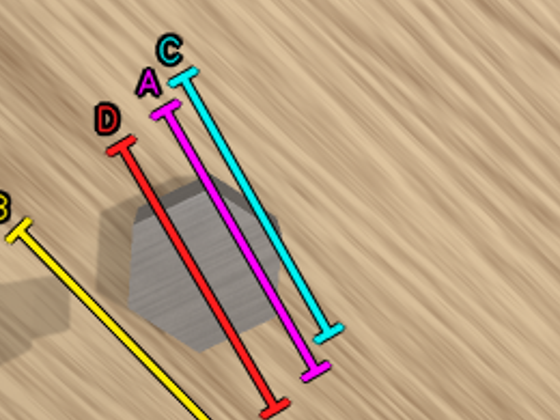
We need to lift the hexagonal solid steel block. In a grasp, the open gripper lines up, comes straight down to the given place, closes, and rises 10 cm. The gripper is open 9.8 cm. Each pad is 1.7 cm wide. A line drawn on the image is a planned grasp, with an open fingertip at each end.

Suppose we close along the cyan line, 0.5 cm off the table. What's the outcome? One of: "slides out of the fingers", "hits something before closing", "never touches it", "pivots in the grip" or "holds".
slides out of the fingers
